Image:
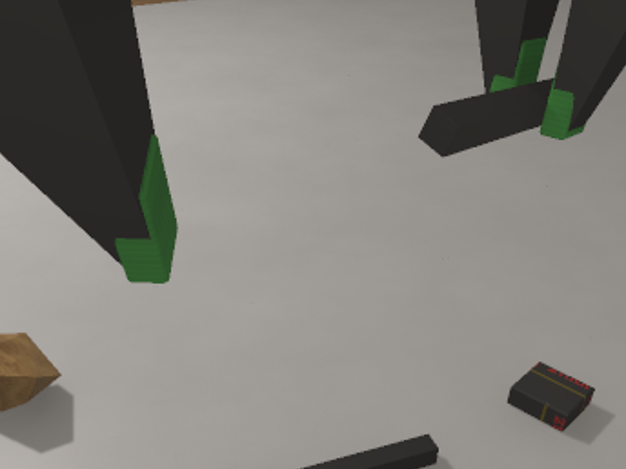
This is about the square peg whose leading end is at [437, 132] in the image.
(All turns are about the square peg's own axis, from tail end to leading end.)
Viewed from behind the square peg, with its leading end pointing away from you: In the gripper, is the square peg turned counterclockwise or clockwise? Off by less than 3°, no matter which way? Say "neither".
Counterclockwise

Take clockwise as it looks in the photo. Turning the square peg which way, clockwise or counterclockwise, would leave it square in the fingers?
Counterclockwise

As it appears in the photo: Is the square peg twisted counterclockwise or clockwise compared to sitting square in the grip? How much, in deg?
Clockwise, 20°

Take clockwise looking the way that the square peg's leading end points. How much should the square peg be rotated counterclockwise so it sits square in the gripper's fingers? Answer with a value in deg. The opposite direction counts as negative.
-20
